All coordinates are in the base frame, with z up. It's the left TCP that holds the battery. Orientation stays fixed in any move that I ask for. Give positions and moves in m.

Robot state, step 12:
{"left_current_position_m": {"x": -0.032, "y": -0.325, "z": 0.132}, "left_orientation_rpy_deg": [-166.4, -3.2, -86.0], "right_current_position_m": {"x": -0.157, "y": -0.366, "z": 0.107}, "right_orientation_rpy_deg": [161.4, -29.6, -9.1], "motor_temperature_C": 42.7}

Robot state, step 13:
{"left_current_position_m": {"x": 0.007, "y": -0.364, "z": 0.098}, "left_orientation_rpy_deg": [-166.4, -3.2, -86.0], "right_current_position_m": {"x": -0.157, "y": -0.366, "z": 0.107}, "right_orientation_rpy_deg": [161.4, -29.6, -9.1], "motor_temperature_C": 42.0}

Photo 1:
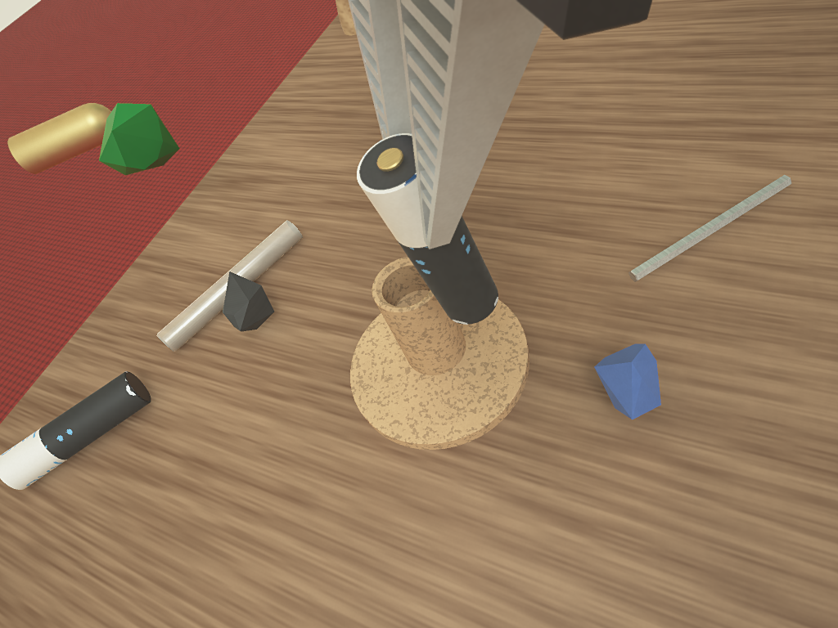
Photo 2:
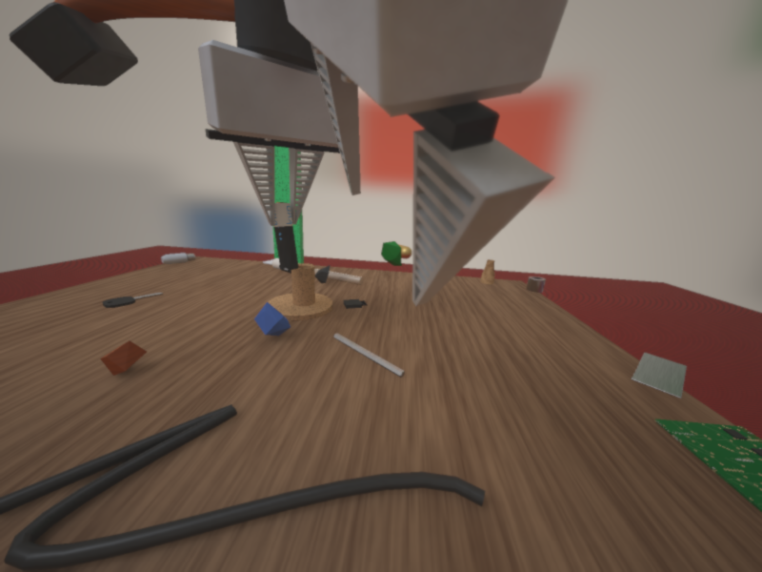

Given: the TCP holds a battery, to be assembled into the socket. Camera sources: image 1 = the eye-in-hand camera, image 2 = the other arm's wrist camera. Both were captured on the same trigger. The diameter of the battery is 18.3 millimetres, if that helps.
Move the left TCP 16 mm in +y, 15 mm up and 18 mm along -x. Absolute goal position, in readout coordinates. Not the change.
{"x": -0.011, "y": -0.348, "z": 0.113}
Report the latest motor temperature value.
42.0 C
